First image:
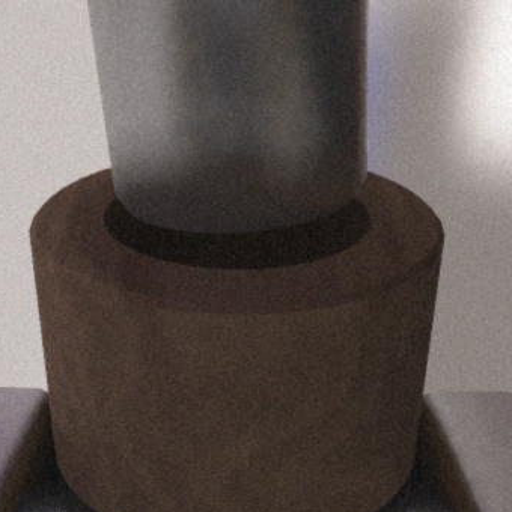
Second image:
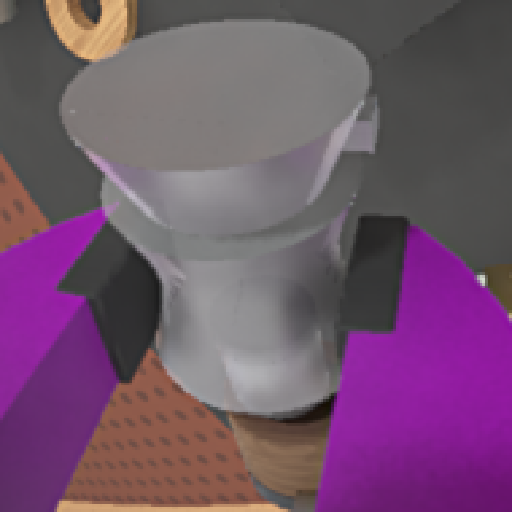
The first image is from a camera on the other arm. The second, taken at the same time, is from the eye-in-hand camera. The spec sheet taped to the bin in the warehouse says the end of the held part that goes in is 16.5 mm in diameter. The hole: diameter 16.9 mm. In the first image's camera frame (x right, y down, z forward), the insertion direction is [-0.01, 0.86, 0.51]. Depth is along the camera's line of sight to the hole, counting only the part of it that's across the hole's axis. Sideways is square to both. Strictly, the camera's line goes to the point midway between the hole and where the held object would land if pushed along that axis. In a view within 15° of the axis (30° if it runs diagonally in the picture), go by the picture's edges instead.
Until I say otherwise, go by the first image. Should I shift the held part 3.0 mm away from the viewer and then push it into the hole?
Not yet. That move goes the wrong way. Tilt the held part's rear end 4° to the right, pivoting on its leading end. Shift the held part 3.0 mm toward the viewer. Then guide it straight in.
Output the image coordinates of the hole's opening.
(237, 213)
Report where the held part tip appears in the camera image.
(241, 186)
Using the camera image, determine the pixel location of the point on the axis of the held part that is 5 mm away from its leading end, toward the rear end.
(236, 110)
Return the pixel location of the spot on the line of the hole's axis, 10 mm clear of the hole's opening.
(238, 50)
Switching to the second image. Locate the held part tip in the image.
(281, 382)
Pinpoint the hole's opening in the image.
(298, 387)
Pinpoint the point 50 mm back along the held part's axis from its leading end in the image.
(224, 141)
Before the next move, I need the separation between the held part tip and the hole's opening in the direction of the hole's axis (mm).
0.7 mm
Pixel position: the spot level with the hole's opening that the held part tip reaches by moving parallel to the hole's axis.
(281, 384)
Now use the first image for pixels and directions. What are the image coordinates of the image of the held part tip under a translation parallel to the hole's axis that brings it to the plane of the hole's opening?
(241, 196)
